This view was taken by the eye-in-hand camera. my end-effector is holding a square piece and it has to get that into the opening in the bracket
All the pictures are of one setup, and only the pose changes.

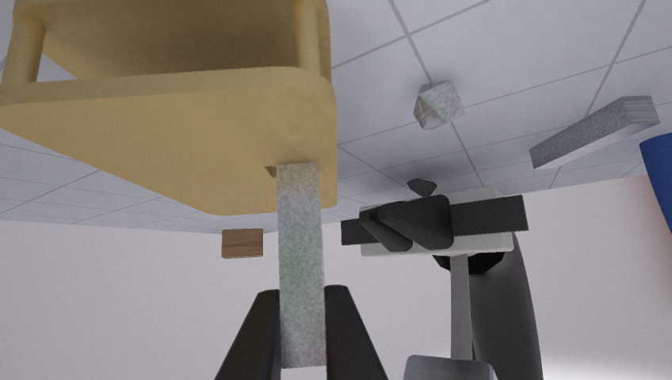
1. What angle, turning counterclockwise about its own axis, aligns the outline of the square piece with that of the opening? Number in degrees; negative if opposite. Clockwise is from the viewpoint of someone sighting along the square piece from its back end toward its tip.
0

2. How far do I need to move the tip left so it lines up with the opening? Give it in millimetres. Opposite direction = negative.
3.7

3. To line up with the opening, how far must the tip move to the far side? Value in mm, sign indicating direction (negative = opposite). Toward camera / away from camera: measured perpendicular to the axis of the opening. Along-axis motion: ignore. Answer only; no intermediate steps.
2.6

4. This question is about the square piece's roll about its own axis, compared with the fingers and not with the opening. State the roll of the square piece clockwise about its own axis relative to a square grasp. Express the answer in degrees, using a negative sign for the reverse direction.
0

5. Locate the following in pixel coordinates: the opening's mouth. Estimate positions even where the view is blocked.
(288, 171)

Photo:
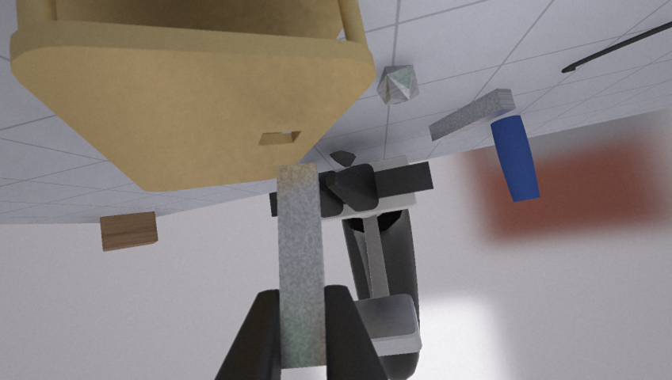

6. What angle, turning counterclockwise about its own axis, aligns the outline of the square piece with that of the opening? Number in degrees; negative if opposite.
-21

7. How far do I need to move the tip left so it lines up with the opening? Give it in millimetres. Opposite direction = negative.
4.8

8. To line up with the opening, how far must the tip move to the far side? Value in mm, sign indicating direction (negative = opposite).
4.9

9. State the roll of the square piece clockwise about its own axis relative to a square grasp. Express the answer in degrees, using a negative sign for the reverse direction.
0

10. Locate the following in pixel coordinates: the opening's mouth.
(279, 138)

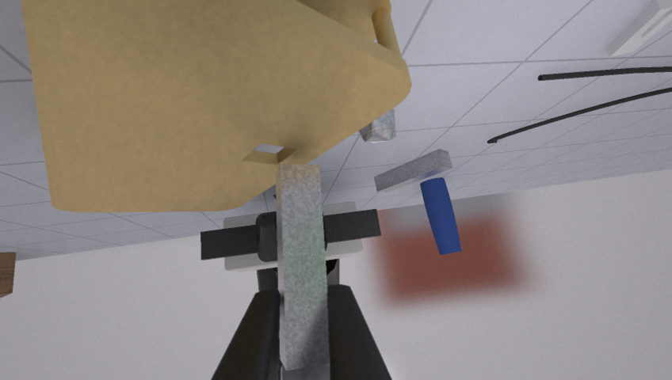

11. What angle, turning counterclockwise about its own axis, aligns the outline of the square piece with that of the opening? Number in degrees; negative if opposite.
-22

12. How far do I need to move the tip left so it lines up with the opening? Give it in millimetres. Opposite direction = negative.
8.2

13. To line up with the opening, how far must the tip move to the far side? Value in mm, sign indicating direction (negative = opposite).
-5.1

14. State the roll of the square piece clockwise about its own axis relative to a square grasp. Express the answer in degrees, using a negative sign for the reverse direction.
18

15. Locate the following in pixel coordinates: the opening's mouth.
(270, 155)

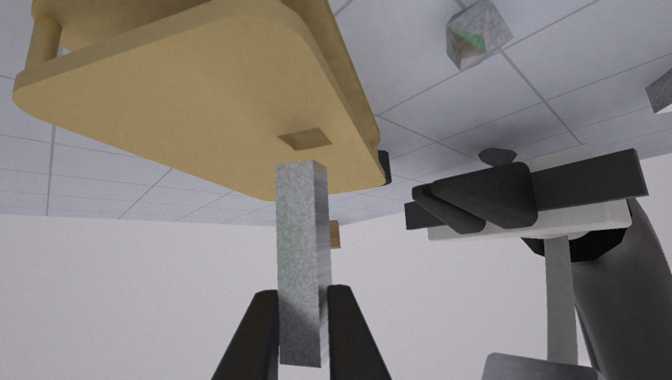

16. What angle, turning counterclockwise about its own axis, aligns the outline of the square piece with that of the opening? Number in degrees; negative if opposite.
-1

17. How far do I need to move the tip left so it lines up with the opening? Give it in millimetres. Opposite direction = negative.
-1.8

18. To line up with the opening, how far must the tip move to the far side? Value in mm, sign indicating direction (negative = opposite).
-3.0

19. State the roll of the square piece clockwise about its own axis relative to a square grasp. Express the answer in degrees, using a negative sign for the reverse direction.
-18

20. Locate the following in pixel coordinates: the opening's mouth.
(305, 140)

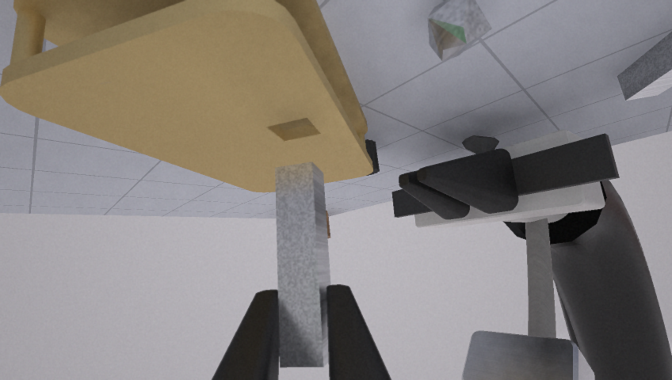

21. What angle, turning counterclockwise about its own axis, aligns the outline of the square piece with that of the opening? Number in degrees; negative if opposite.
1

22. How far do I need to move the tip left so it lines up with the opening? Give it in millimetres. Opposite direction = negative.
0.7

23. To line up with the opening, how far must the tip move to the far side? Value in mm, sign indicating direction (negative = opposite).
-6.4

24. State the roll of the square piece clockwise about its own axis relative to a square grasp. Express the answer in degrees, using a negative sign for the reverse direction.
-14

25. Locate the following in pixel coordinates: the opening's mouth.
(294, 130)

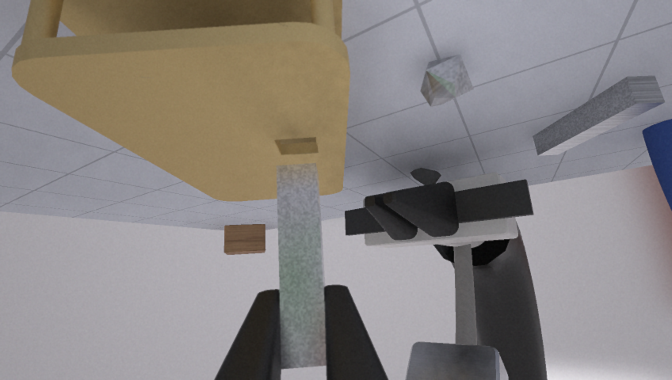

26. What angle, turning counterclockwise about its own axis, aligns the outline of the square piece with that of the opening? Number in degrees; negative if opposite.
0

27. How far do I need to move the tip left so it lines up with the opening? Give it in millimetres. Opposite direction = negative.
0.0

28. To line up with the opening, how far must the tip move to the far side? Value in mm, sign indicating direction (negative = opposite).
0.0

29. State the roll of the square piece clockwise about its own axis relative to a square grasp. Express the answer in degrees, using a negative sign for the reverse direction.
0

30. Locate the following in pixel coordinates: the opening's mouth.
(297, 146)

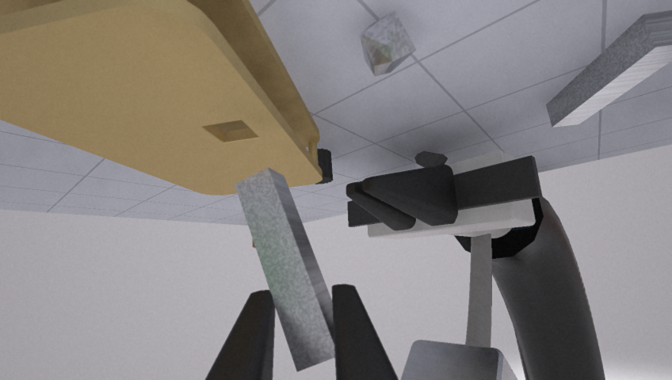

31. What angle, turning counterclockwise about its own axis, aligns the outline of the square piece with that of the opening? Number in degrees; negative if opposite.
-5

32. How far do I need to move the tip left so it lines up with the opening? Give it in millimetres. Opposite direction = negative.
9.5

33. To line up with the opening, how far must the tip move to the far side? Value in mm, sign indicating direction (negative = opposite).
-4.4

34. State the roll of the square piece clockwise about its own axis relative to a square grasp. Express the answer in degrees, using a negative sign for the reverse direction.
-15

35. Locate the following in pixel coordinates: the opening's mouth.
(231, 132)

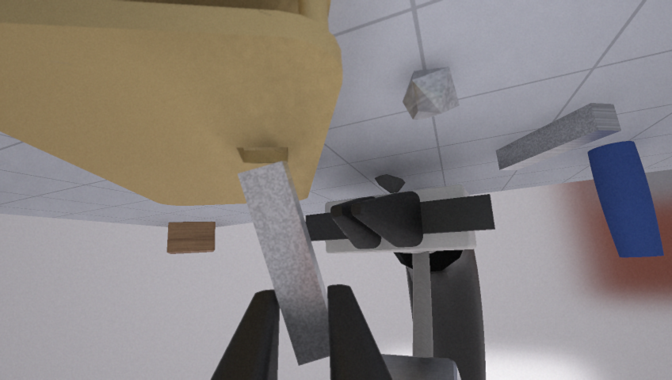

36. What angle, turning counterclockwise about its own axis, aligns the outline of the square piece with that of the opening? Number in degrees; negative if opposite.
-9

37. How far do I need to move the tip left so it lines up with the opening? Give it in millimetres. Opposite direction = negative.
-0.2

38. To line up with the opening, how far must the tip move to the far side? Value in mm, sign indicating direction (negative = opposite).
-0.2

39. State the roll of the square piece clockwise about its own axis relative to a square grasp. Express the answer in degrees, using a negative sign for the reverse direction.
2

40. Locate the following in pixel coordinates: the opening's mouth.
(264, 155)
